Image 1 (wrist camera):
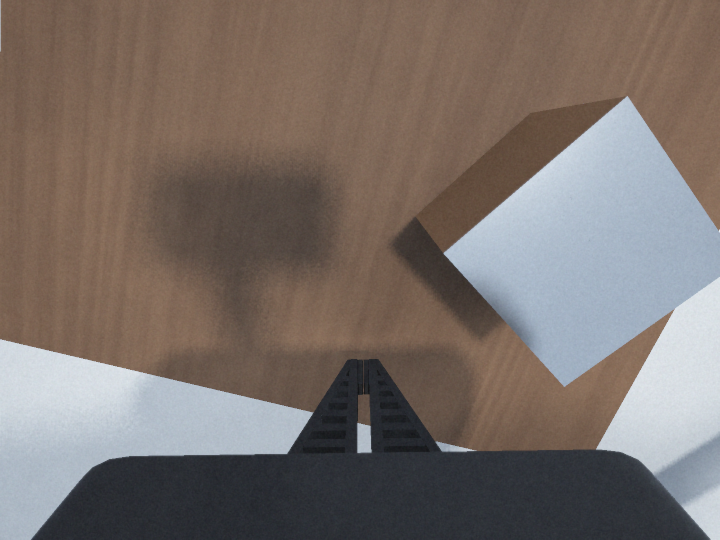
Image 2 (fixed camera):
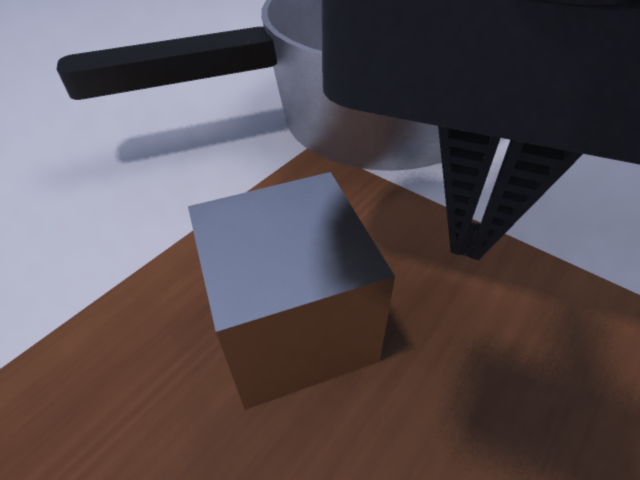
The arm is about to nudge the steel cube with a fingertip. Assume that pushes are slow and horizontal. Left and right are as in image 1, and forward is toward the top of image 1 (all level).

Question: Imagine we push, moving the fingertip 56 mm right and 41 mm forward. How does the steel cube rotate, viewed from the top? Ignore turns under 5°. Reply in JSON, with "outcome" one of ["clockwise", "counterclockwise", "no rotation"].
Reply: {"outcome": "counterclockwise"}

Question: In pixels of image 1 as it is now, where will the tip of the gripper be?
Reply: (520, 264)
